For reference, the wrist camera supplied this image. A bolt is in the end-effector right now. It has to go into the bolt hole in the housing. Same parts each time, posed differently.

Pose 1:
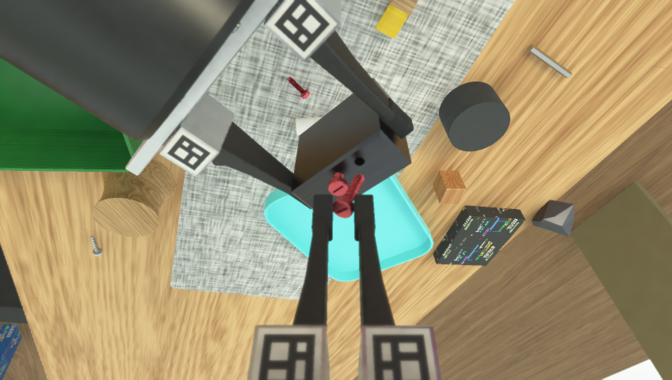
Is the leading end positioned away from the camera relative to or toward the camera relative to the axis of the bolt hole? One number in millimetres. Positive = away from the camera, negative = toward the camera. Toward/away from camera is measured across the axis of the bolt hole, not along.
3.0
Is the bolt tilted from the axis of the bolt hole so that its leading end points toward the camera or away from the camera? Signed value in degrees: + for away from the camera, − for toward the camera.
4

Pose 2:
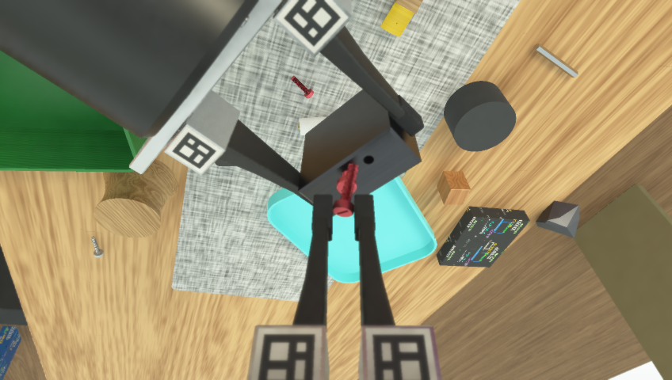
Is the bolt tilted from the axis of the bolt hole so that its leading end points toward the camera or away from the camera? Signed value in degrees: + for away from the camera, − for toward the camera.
-15

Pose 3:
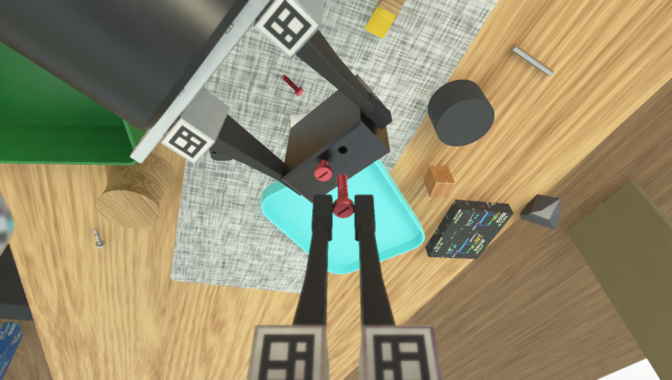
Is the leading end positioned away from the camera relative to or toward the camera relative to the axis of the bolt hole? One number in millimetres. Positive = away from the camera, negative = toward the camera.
-2.0
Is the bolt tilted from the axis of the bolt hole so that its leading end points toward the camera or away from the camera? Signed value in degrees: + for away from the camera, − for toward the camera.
5

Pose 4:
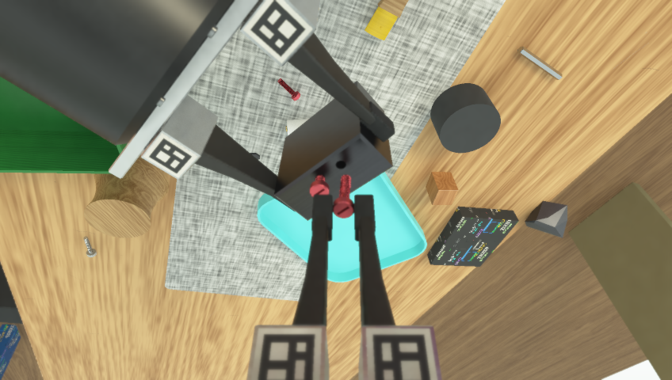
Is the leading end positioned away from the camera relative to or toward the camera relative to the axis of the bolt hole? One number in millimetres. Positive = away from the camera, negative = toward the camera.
2.6
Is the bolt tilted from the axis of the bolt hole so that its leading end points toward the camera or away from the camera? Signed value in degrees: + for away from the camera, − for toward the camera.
6
